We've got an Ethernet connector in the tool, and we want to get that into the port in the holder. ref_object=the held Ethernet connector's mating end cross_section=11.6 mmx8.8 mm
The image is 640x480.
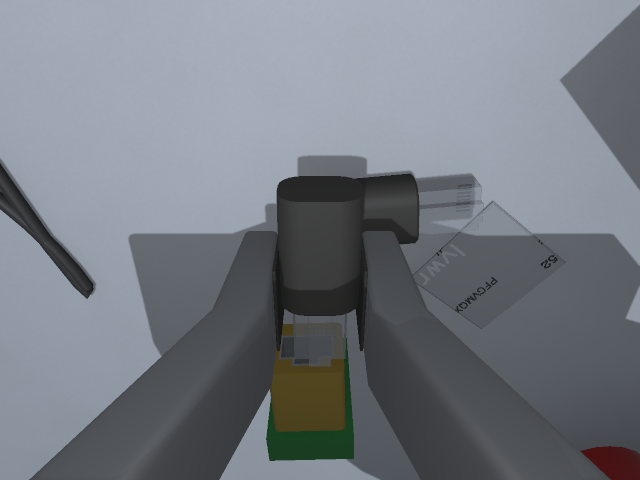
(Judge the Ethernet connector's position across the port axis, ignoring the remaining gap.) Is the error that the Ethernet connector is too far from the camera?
No

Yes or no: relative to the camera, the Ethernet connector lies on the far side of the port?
No

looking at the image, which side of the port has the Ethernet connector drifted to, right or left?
right

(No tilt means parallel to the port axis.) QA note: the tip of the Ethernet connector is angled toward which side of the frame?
Left

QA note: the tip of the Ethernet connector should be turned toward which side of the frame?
Right

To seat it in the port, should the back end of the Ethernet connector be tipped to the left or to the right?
left
